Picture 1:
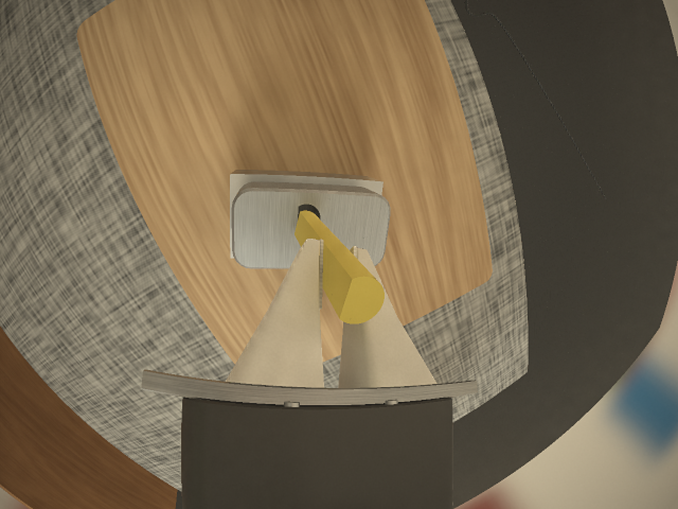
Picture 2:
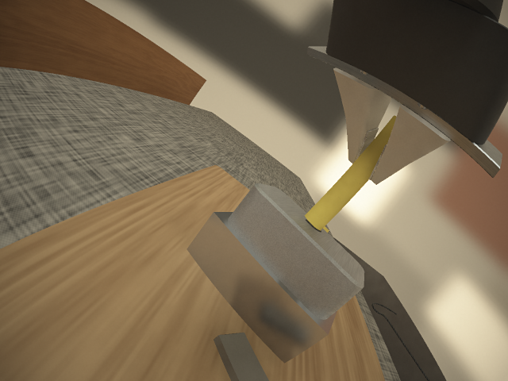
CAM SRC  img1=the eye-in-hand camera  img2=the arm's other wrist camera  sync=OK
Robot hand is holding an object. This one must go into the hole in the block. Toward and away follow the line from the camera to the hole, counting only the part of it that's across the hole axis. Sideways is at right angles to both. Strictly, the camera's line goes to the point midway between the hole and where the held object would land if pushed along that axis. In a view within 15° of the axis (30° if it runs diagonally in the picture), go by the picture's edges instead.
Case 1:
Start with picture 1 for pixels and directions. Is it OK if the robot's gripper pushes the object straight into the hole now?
Not yet. Swing the object's rear end 3° to the left, pivoting on its tip. Roll it 11° anticlockwise, as seen from its rear end. Shift the object 2.1 mm to the right and 2.5 mm nearer to the camera. Then guide it straight in.
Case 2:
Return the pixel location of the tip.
[304, 224]
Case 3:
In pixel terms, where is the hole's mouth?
[306, 218]
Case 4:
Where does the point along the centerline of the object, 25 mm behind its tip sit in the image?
[314, 238]
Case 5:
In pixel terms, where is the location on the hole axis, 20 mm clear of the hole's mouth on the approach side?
[311, 228]
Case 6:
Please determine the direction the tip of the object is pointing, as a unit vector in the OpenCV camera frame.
[-0.28, -0.34, 0.89]
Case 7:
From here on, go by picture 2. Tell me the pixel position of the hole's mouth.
[312, 223]
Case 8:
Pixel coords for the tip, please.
[312, 221]
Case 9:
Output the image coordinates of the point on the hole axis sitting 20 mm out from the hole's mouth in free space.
[332, 201]
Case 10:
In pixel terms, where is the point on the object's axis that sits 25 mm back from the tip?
[339, 193]
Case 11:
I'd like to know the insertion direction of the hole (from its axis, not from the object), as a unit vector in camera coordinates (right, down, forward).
[-0.60, 0.76, 0.25]
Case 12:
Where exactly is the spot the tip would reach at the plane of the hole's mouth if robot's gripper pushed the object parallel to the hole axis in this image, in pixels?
[310, 223]
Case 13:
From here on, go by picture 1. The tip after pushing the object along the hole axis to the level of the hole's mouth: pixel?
[304, 223]
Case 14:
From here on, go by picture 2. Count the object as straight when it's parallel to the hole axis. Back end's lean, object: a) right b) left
a
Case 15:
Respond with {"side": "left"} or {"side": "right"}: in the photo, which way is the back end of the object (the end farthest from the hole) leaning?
{"side": "right"}
